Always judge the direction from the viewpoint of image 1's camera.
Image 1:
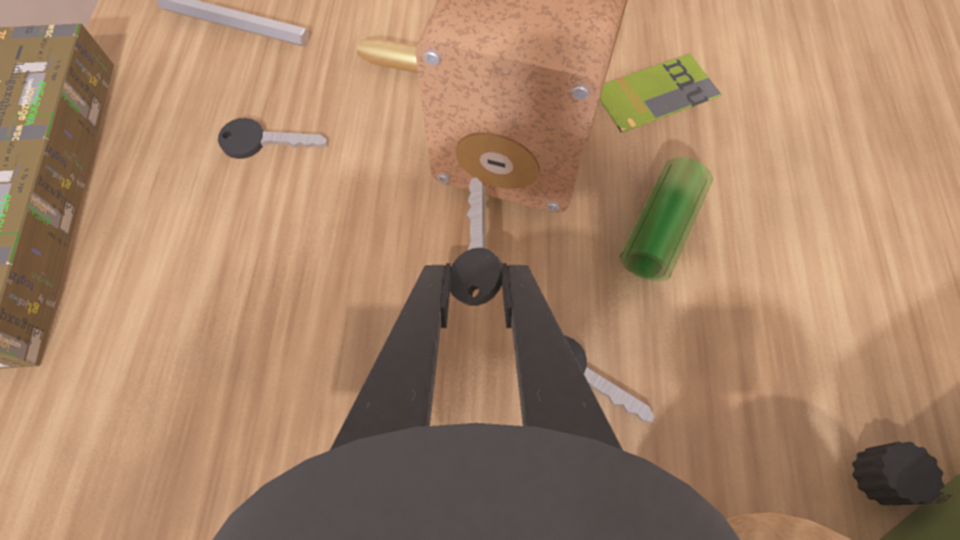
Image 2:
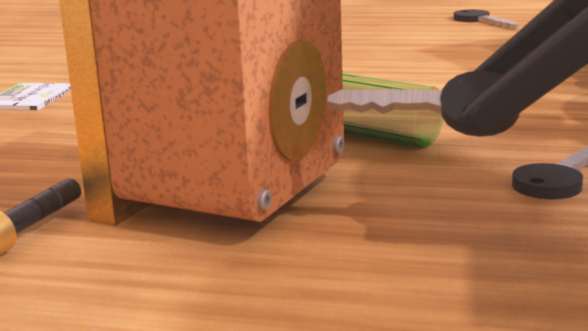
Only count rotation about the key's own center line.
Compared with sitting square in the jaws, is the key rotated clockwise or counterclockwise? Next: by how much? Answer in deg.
counterclockwise, 29 degrees
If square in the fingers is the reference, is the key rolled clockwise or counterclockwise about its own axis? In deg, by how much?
counterclockwise, 29 degrees
